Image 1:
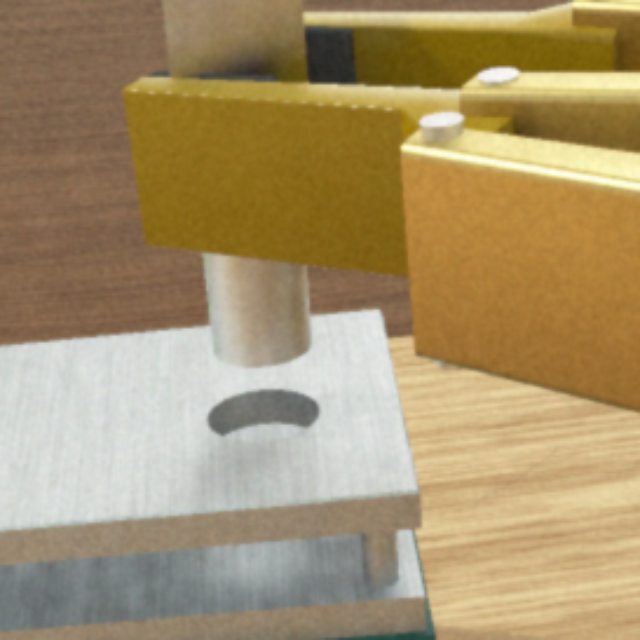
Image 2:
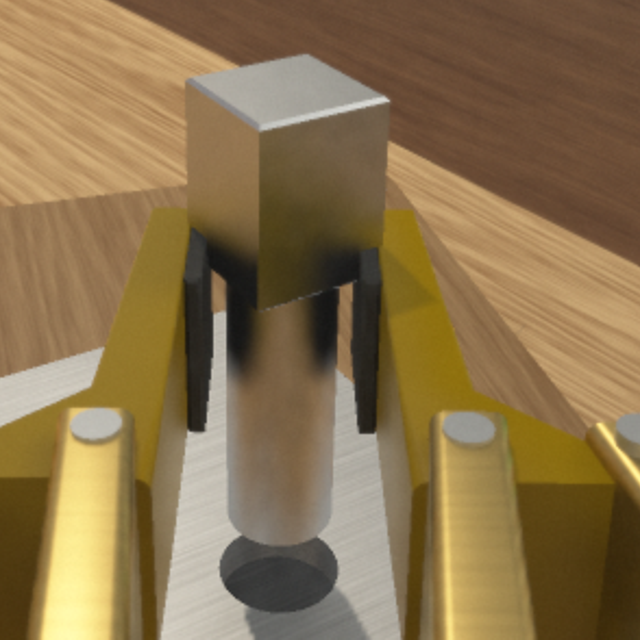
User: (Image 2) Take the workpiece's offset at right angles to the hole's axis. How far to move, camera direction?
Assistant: 0.9 mm away from the camera.
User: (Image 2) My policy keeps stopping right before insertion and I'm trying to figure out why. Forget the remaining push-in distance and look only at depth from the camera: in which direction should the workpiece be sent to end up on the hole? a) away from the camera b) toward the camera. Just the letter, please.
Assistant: a
